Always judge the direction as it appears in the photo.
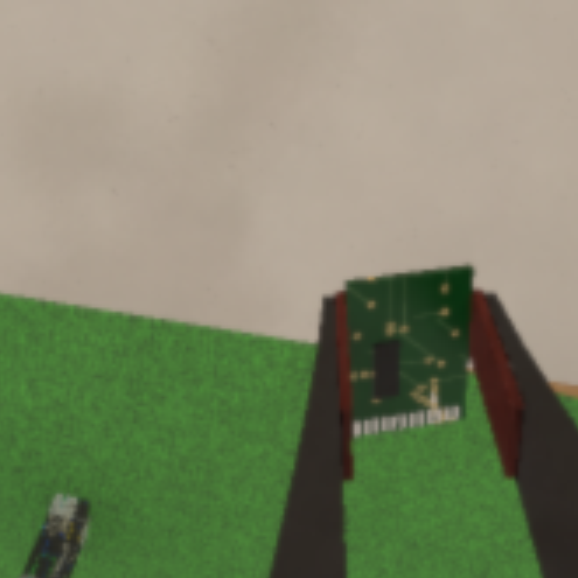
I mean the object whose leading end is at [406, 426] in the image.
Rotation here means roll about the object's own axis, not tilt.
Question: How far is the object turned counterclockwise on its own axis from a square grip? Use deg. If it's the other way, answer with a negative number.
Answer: 11
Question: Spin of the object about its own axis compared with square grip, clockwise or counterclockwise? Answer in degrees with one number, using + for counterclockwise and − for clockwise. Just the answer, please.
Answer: 11
